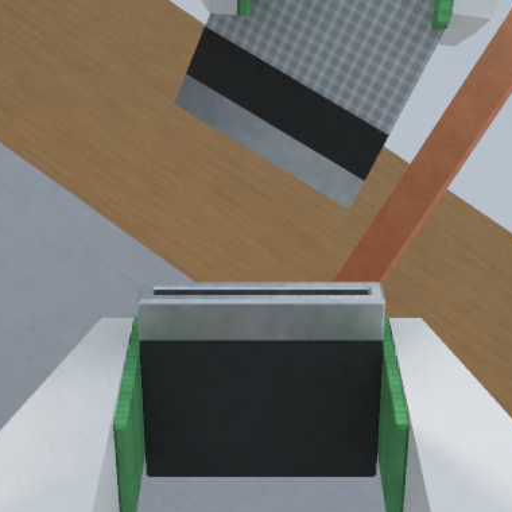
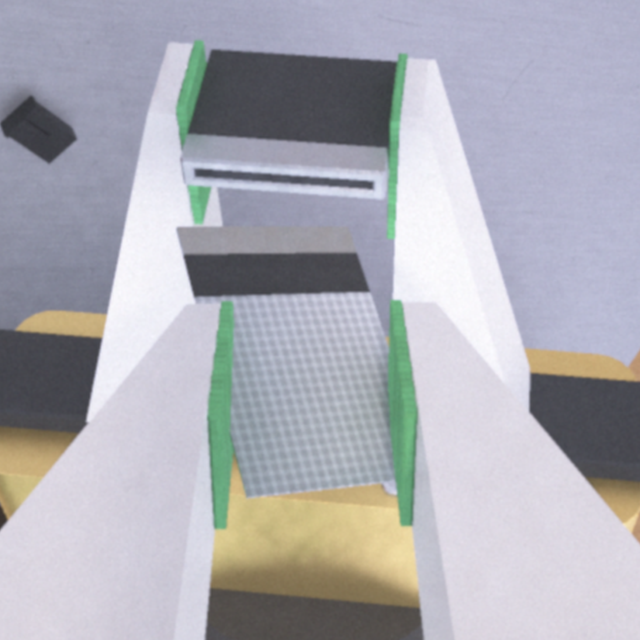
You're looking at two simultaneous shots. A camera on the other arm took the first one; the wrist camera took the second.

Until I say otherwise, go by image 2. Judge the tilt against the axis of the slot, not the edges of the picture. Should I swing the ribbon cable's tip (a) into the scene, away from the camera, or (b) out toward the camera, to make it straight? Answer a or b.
a
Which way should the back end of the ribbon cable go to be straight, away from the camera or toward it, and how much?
Toward the camera, 7 degrees.
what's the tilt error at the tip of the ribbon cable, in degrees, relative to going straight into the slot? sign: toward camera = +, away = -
+7°
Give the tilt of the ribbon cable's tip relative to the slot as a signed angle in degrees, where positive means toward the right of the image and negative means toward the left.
-24°
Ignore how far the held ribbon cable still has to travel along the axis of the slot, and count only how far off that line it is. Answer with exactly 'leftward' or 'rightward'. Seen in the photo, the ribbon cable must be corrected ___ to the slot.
rightward
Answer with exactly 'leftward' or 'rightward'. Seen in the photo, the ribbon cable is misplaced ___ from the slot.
leftward
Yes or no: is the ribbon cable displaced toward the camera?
Yes
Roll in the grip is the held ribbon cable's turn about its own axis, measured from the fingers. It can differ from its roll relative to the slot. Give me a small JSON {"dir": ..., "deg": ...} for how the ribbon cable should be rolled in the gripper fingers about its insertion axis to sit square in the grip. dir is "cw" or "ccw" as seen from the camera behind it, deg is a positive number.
{"dir": "ccw", "deg": 22}
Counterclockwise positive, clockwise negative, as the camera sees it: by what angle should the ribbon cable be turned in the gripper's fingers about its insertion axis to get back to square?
22°
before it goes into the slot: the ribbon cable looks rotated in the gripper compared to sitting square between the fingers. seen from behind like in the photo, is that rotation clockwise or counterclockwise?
clockwise
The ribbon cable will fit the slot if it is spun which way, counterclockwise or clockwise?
counterclockwise
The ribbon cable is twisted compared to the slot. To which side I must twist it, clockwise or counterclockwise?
Counterclockwise
